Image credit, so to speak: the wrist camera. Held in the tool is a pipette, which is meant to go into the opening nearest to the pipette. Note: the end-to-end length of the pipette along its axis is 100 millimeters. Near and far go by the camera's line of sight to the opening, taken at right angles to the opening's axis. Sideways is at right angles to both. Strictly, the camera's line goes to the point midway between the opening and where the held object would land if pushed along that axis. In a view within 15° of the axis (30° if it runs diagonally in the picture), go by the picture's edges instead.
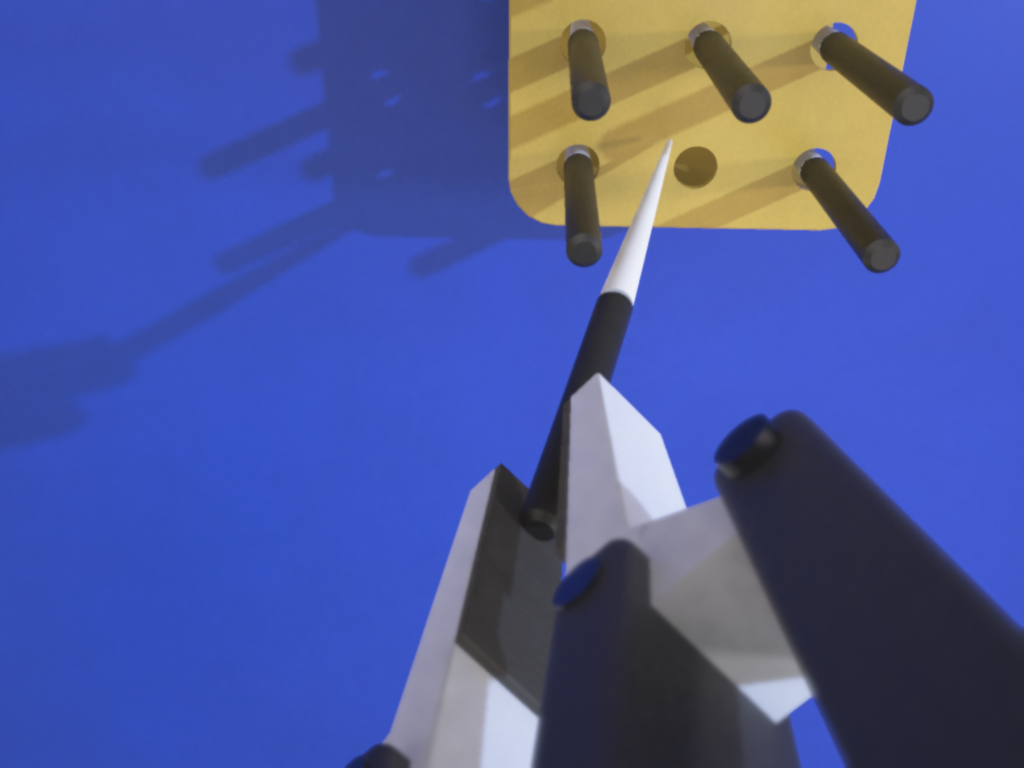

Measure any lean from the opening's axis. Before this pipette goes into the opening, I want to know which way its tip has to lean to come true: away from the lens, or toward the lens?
Away from the lens

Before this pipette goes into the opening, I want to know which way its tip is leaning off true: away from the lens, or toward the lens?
Toward the lens

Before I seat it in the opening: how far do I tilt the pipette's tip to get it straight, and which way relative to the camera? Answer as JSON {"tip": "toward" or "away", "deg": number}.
{"tip": "away", "deg": 6}

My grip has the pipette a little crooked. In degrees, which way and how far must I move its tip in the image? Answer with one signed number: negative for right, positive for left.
18°

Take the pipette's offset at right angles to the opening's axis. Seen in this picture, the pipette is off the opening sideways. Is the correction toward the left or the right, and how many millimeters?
Toward the right, 2.7 mm

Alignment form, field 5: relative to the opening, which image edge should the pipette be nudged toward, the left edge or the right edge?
Right edge

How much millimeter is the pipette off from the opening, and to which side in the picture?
2.7 mm to the left

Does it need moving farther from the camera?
Yes.

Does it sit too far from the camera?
No.

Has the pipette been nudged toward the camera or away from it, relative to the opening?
Toward it
